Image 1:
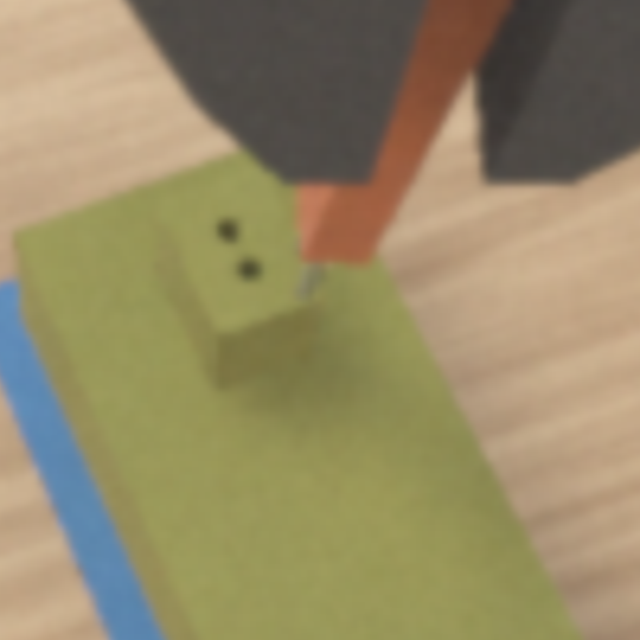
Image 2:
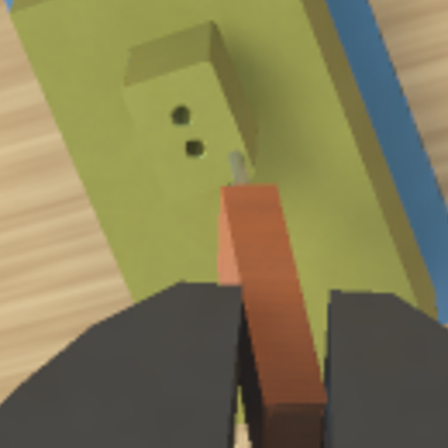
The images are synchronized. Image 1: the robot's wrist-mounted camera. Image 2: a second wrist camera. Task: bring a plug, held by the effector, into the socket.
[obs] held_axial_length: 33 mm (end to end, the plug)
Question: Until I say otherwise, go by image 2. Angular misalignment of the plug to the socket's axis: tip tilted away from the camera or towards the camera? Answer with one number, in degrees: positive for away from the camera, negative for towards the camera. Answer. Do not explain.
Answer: -2

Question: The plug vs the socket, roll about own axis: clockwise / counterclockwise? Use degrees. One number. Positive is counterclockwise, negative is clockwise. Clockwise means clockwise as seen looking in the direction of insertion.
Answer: -23

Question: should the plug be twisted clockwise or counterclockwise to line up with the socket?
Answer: counterclockwise

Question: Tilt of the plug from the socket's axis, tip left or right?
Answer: Left

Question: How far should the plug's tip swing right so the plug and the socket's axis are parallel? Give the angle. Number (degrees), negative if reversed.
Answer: 8

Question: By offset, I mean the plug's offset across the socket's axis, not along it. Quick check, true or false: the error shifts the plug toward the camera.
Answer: False

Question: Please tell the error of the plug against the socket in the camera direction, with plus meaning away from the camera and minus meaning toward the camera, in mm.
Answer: +2 mm

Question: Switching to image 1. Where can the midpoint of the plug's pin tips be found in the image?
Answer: (303, 271)

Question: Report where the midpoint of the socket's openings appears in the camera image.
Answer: (240, 249)

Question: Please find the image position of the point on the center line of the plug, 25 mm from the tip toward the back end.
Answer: (421, 23)

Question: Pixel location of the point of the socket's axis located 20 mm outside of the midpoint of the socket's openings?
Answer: (258, 42)

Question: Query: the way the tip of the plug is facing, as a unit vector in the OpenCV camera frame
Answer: [-0.14, 0.39, 0.91]

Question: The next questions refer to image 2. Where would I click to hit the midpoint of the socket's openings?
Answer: (188, 132)

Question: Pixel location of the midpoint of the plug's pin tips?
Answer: (235, 174)

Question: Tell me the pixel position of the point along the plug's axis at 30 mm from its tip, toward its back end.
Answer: (287, 423)

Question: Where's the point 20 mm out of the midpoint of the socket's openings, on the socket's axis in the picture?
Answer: (170, 270)

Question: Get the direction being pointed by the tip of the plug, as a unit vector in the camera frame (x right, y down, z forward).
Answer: [-0.07, -0.48, 0.88]

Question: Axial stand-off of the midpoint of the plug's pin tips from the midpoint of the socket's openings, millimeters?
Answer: 1 mm

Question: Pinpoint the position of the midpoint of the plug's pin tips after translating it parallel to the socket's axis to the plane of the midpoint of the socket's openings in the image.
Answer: (236, 164)

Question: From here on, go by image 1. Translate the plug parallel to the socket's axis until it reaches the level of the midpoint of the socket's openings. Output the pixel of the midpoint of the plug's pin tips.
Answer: (301, 284)

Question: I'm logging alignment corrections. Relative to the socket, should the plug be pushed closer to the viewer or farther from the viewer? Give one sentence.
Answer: It should be pushed farther from the viewer.

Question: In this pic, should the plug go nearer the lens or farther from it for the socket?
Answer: Farther
